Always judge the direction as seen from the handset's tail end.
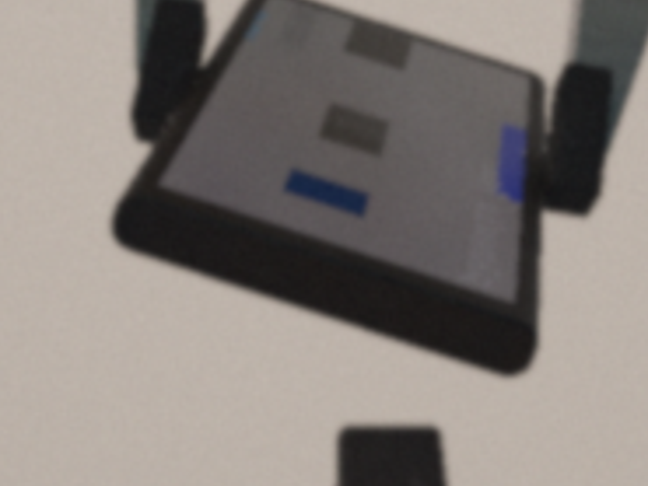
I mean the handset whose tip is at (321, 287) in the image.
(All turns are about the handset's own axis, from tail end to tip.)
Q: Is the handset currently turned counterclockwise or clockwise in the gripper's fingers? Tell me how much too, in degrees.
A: Counterclockwise, 8°

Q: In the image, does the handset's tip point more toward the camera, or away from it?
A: Toward

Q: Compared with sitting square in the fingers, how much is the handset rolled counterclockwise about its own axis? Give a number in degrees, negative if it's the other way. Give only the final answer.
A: 8
